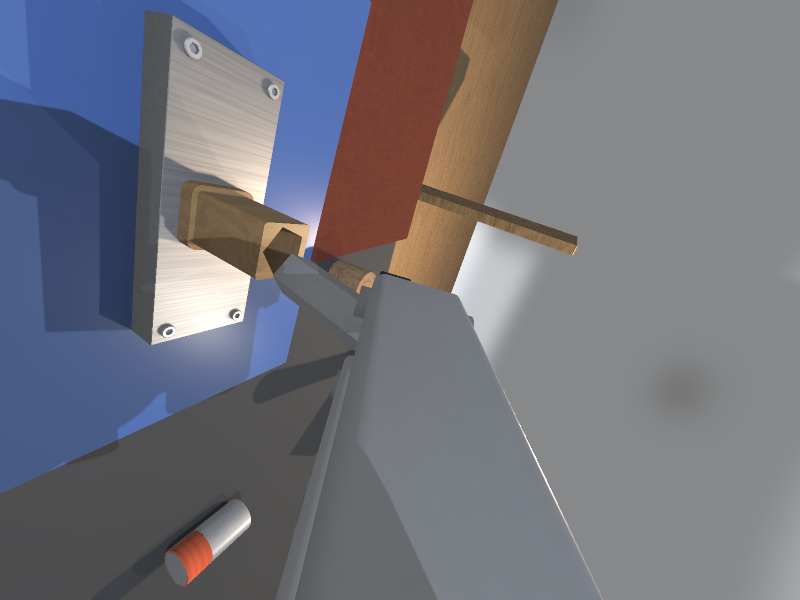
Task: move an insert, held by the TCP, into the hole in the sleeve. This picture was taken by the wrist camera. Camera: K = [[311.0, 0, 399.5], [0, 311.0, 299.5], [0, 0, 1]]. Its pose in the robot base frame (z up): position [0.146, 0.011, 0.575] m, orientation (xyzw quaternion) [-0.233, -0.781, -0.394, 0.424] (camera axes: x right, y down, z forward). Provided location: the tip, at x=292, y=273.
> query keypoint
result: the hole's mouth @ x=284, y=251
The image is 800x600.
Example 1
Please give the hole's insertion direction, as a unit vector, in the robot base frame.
[0.00, 0.00, -1.00]

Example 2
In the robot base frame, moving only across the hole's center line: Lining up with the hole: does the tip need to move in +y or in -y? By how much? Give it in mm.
-y, 2.3 mm

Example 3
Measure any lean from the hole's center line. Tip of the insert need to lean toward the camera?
Yes

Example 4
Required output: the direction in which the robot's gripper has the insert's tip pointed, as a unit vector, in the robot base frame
[-0.13, 0.00, -0.99]

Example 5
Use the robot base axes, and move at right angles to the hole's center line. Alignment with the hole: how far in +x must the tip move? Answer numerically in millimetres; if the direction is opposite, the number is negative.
-4.9

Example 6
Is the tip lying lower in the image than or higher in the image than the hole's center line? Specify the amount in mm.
Lower, 5.4 mm

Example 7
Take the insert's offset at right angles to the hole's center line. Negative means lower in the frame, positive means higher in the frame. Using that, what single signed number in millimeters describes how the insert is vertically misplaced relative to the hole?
-5.4 mm

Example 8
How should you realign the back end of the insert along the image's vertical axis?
Tilt it up

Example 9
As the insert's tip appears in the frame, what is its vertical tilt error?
Tip tilted up

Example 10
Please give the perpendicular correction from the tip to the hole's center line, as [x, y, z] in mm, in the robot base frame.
[-4.9, -2.3, 0.0]

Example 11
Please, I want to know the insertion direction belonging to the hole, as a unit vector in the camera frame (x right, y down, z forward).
[-0.85, -0.42, 0.33]

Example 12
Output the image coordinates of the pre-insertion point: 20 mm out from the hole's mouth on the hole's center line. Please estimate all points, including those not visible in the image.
x=327, y=273

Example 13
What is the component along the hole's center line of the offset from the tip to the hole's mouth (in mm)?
7.7 mm

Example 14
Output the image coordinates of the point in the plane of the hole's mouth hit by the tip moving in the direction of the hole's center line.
x=276, y=264

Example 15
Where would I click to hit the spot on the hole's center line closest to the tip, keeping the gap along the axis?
x=300, y=259
